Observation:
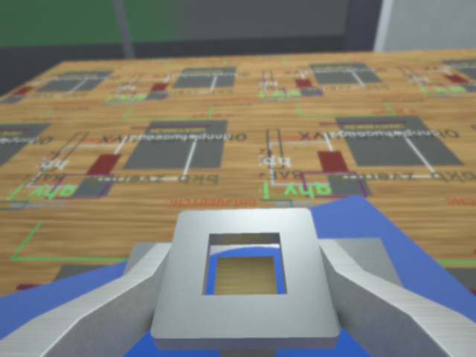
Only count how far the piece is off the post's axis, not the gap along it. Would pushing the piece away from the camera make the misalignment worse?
No
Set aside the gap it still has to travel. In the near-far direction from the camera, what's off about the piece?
It's too near the camera.
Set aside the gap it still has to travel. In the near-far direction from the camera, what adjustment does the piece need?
Move it farther from the camera.
